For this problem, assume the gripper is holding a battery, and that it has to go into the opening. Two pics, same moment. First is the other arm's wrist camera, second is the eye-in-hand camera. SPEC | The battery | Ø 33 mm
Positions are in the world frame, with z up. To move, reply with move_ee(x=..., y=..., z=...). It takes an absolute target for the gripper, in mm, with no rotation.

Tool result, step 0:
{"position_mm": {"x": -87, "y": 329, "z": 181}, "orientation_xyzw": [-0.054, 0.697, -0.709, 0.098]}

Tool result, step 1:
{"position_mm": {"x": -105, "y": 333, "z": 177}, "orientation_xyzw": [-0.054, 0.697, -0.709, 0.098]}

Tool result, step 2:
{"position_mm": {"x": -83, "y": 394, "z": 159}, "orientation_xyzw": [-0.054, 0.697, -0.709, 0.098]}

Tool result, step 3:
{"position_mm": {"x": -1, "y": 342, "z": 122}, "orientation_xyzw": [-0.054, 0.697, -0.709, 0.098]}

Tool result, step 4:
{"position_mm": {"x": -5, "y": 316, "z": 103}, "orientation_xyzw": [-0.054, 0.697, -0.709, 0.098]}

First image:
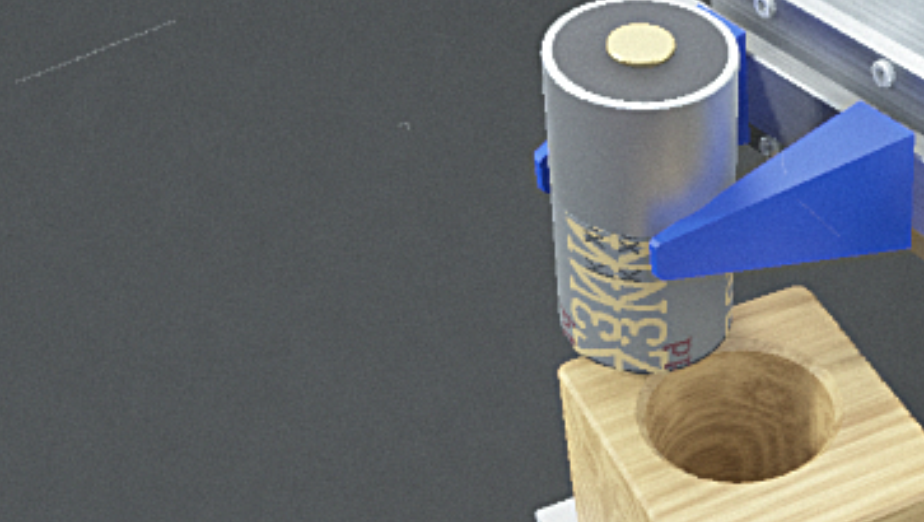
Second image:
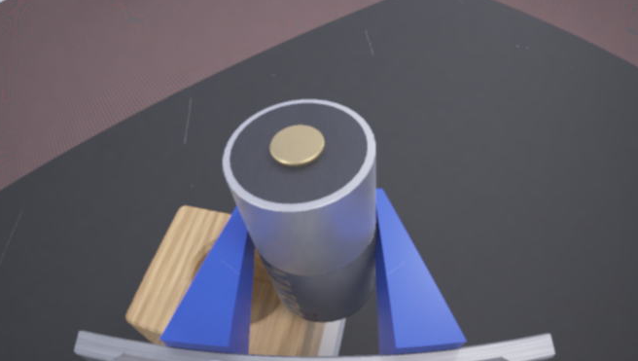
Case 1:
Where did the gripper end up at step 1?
{"x": -105, "y": 333, "z": 177}

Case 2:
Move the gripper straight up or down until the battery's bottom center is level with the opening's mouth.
move_ee(x=-5, y=316, z=101)

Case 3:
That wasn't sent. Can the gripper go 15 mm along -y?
move_ee(x=-5, y=301, z=103)

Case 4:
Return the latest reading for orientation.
[-0.054, 0.697, -0.709, 0.098]
